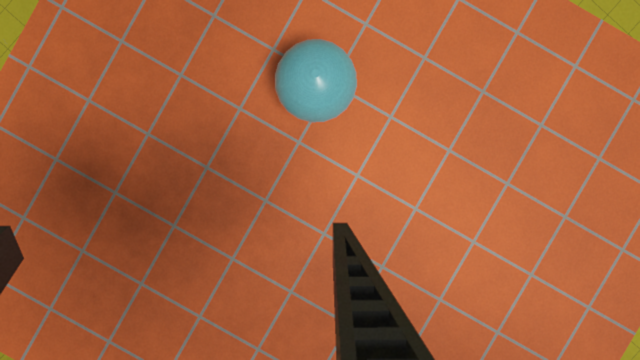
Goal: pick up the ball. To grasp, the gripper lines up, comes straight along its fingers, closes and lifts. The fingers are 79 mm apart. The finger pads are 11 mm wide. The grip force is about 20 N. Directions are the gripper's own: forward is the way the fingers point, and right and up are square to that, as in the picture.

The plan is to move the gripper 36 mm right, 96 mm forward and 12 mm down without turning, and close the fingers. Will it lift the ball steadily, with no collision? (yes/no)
no
